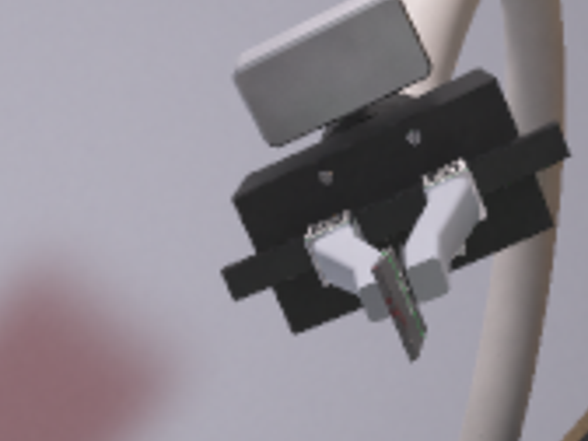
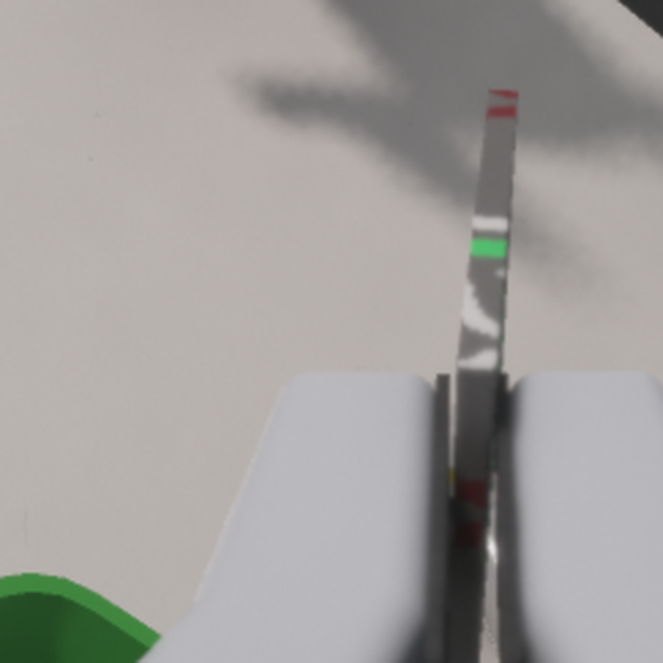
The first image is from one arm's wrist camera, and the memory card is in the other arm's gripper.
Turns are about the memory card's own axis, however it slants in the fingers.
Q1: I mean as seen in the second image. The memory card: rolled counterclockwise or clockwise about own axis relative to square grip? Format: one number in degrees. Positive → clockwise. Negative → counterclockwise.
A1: +3

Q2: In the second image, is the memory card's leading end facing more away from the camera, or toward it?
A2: away
